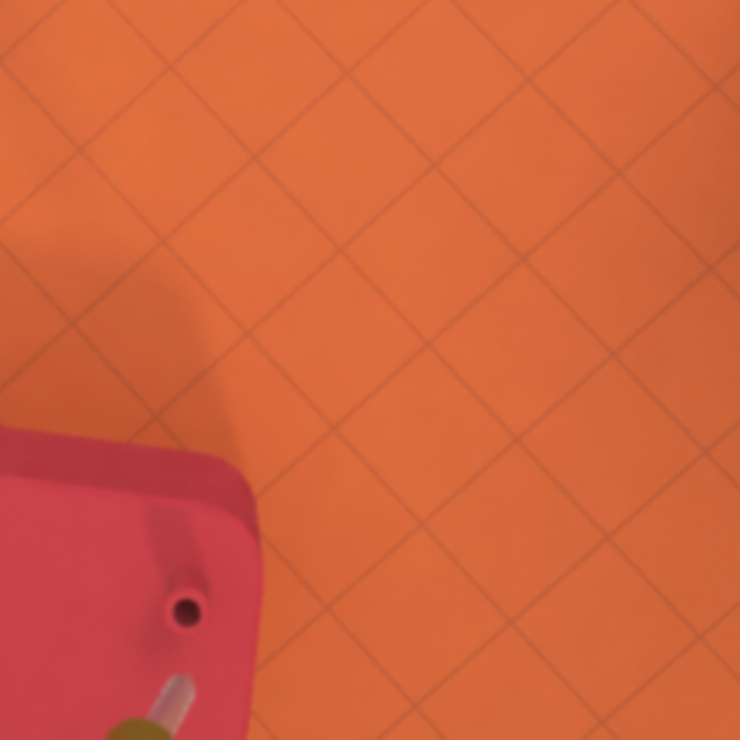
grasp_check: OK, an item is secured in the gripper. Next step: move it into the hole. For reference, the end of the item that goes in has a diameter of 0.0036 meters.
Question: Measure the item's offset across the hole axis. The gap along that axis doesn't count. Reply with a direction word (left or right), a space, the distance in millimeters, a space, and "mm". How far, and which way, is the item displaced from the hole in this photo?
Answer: right 0.7 mm

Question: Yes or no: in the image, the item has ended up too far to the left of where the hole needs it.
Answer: No

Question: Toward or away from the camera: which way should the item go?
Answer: Toward the camera

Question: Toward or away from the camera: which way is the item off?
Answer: Away from the camera

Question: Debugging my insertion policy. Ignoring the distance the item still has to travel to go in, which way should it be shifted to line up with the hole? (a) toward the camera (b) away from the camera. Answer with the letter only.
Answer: a

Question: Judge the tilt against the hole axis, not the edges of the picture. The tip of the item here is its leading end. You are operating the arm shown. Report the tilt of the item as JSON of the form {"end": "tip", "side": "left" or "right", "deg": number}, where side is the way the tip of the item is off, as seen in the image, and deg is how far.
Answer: {"end": "tip", "side": "right", "deg": 9}

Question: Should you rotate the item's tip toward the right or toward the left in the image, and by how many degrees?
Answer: Toward the left, 9°
